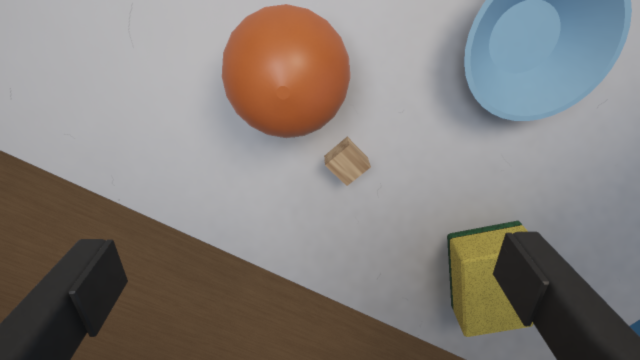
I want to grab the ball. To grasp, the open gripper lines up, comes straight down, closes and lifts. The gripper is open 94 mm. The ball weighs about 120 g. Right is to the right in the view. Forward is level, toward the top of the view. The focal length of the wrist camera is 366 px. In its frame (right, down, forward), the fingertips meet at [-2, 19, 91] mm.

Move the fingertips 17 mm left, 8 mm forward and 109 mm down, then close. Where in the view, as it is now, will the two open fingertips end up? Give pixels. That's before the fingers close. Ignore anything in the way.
[180, 97] and [370, 95]

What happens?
It slips out of the fingers as they lift.

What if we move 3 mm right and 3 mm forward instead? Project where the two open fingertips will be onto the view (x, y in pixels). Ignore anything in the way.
[131, 249] and [514, 242]
